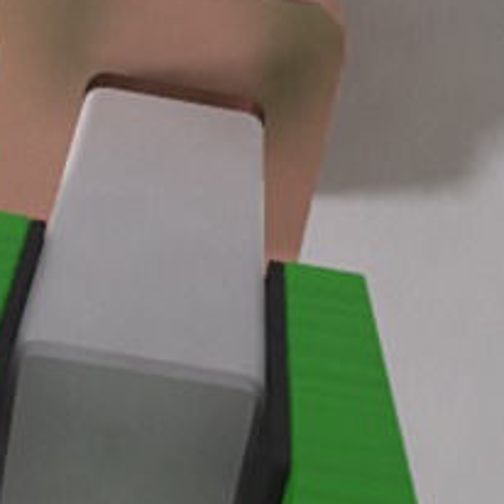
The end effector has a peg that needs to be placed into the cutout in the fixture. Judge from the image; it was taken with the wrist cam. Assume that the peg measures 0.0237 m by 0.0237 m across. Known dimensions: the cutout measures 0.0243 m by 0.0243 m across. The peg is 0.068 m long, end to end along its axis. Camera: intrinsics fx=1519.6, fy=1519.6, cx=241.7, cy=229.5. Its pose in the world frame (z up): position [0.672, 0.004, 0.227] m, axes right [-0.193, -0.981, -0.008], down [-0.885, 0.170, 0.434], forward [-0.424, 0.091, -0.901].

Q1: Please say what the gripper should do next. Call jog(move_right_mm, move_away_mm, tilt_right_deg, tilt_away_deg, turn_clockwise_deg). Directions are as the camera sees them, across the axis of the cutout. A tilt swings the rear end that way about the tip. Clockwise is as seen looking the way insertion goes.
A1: jog(0.0, 0.0, 0, 0, 0)
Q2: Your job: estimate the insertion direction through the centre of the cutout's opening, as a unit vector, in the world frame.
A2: [0.00, 0.00, -1.00]
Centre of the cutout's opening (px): [163, 167]
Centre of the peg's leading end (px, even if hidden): [162, 179]
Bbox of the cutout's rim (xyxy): [63, 68, 269, 261]
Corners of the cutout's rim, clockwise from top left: [88, 68], [269, 101], [235, 261], [63, 231]
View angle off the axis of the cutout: 24°
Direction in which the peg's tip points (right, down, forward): [0.01, -0.43, 0.90]
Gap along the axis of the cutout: 4.0 mm
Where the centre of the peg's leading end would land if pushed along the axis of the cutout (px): [164, 167]
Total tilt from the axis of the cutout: 0°
